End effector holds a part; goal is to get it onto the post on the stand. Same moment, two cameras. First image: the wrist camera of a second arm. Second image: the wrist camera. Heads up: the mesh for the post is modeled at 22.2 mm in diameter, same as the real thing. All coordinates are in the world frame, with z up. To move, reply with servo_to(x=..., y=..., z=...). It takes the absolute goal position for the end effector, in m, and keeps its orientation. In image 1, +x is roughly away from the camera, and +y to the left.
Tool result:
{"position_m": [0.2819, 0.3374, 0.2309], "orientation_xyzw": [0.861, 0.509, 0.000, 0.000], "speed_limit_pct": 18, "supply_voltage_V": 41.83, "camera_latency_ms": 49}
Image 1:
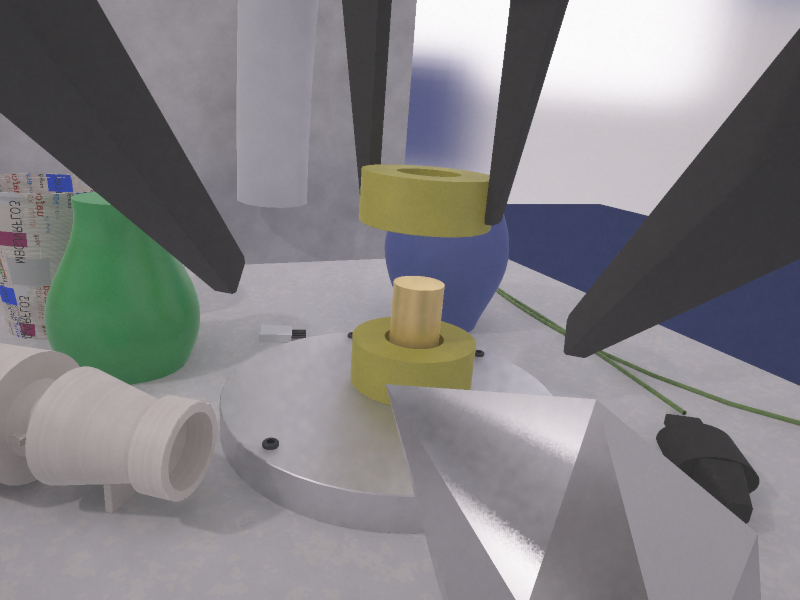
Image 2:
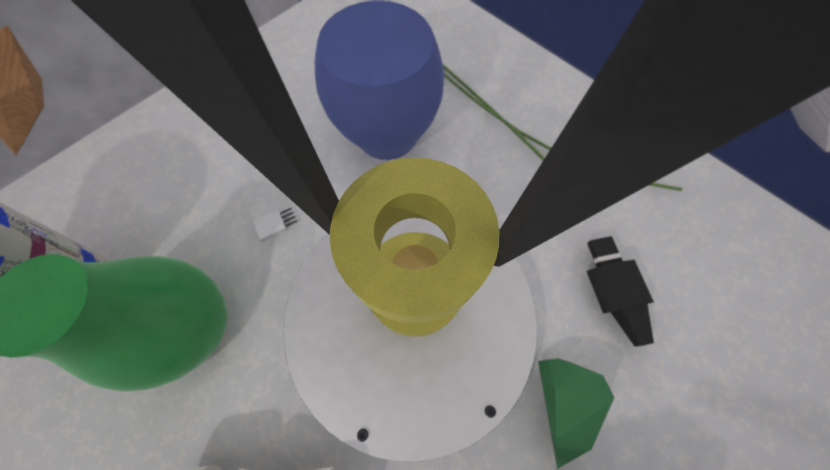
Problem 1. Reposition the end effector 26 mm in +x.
servo_to(x=0.3079, y=0.3374, z=0.2309)
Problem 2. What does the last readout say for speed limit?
18%
